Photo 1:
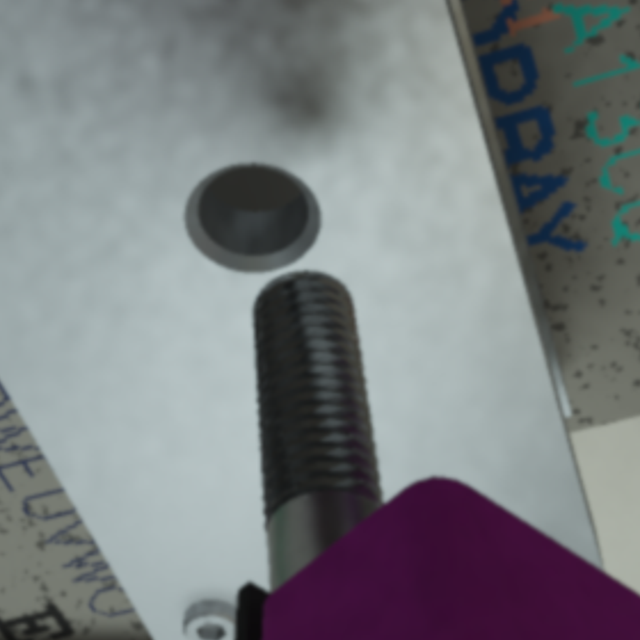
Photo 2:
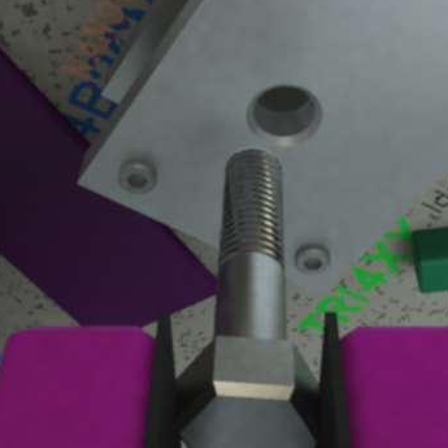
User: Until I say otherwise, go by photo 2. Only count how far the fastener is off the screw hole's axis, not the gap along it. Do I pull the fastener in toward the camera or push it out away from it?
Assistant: Push it out away from the camera, 1 mm.
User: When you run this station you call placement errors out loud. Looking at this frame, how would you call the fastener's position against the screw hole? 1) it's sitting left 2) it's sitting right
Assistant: 1
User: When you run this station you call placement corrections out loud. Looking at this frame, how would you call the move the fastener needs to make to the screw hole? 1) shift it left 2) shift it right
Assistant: 2
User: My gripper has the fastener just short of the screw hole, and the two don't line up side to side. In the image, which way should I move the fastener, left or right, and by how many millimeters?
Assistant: Right, 4 mm
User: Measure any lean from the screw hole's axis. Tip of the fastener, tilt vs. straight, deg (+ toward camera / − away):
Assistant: -5°
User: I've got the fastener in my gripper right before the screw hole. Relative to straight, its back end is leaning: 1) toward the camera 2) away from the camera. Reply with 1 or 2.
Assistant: 1
